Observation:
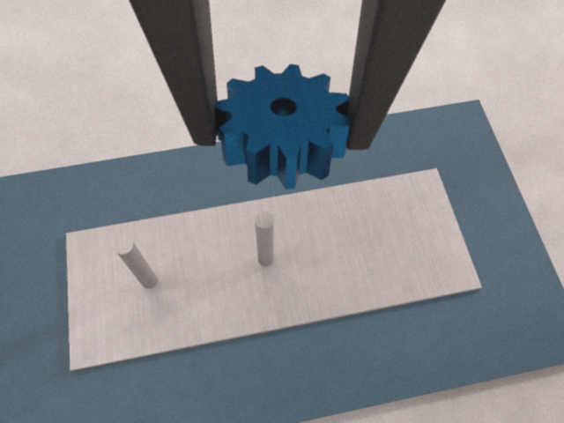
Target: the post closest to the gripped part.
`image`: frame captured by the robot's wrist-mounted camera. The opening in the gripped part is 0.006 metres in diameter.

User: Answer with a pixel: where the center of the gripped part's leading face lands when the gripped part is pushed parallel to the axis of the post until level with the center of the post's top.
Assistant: [280, 203]

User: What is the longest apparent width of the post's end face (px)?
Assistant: 19 px

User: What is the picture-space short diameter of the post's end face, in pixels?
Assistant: 17 px

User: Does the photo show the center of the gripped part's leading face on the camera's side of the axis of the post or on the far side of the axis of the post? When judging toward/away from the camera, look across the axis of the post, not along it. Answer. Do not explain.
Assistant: Far side

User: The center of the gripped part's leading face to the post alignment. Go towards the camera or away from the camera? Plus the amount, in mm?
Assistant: Towards, 5.4 mm

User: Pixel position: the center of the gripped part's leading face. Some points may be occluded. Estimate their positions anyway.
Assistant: [282, 139]

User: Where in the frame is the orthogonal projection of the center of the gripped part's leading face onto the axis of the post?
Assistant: [262, 159]

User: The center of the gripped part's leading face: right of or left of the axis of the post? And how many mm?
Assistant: Right, 4.8 mm

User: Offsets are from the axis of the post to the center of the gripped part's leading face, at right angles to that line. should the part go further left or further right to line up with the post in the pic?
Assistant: further left

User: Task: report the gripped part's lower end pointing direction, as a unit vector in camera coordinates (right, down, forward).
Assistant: [-0.02, 0.60, 0.80]

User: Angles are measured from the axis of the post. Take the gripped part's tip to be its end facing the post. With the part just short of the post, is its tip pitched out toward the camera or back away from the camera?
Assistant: Out toward the camera

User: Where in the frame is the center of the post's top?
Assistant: [264, 219]

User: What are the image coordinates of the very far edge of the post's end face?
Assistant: [264, 210]

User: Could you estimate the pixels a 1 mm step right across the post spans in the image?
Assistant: 3.4
